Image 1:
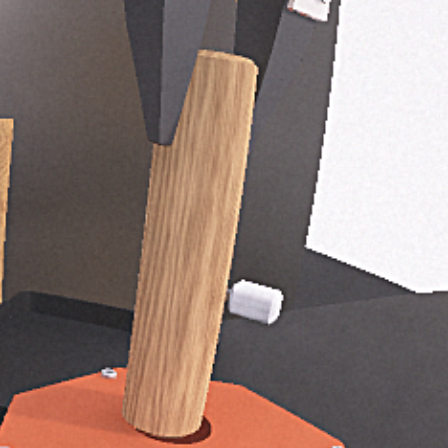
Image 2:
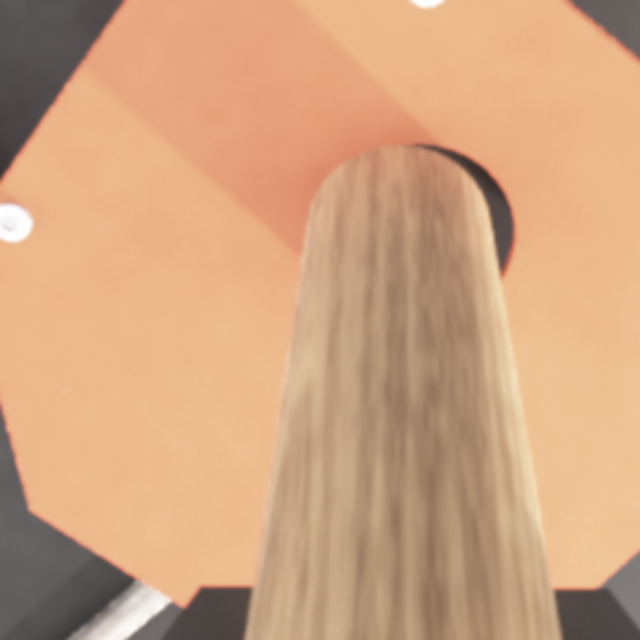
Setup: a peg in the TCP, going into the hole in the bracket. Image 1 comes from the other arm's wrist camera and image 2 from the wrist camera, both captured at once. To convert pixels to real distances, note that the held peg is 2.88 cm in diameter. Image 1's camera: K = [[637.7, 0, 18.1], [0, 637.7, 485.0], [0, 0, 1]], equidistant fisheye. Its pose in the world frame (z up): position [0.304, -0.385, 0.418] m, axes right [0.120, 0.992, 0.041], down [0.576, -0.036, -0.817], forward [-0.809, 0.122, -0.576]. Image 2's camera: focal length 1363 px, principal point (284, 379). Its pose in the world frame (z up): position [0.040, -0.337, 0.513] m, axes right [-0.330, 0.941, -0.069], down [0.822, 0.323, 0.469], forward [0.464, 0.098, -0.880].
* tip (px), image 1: (160, 420)
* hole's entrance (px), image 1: (169, 421)
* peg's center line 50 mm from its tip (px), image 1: (182, 287)
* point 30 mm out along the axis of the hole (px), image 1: (183, 344)
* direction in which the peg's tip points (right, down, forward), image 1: [-0.04, 0.82, 0.58]
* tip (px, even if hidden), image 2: (397, 228)
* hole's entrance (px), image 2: (417, 237)
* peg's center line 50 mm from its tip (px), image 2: (399, 375)
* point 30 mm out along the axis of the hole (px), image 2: (420, 318)
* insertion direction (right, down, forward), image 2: [0.07, -0.47, 0.88]
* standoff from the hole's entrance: 0.2 mm
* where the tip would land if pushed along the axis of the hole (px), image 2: (397, 228)
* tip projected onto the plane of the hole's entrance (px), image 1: (160, 421)
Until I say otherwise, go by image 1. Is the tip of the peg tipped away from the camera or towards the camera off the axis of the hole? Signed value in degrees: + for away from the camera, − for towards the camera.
0
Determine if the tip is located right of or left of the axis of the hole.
left
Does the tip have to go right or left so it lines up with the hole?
right
